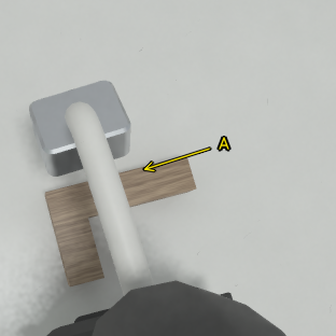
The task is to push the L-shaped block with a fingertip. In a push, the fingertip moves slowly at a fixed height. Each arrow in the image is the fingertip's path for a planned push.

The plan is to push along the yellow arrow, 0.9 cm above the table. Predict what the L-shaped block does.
It slides, and turns counterclockwise by about 10° (seen from above).

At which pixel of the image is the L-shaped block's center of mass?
(106, 209)

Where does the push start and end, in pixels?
From (209, 148) to (144, 169)
